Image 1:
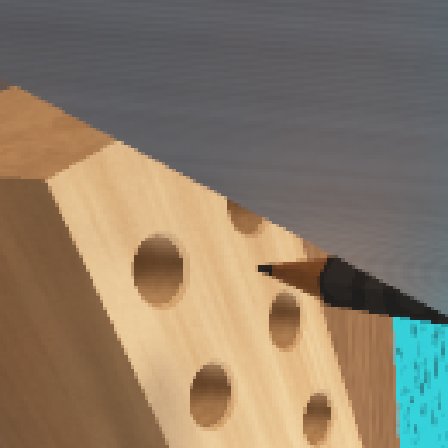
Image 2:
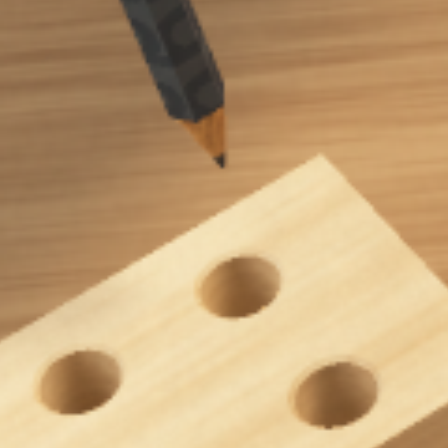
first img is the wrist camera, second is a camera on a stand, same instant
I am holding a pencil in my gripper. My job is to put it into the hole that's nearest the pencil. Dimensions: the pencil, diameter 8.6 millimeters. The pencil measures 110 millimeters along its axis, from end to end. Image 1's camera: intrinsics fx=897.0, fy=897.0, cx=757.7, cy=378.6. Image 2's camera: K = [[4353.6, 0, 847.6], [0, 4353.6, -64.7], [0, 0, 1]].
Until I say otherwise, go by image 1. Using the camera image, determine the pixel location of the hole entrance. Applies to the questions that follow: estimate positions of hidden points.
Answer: x=163, y=270
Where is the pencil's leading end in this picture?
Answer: x=258, y=268
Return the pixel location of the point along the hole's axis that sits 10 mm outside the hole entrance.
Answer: x=222, y=275
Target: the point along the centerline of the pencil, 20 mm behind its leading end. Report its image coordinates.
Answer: x=380, y=288
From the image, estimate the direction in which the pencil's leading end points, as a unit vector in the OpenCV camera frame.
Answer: [-0.98, -0.17, 0.09]
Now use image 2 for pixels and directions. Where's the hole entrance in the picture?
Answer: x=239, y=283
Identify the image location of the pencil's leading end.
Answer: x=223, y=165
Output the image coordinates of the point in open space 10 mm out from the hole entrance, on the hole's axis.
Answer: x=224, y=235
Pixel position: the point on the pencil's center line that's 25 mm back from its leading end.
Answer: x=169, y=33
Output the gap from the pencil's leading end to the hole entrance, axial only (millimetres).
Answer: 18.9 mm
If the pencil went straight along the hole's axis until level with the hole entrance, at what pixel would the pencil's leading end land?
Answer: x=251, y=257
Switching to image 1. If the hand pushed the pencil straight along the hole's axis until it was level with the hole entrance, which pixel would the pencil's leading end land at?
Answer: x=142, y=258
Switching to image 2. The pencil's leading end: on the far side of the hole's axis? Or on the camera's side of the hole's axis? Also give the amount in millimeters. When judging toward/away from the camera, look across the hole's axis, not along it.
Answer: far side, 3.9 mm
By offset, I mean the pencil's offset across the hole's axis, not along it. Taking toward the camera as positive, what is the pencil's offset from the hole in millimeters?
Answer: -3.9 mm
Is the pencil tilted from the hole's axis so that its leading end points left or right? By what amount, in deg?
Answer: right, 4°
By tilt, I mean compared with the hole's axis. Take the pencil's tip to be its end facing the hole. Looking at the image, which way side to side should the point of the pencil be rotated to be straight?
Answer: Left
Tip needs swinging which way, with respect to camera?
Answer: Away from the camera.
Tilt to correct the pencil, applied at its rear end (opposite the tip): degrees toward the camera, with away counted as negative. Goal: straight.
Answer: 3°
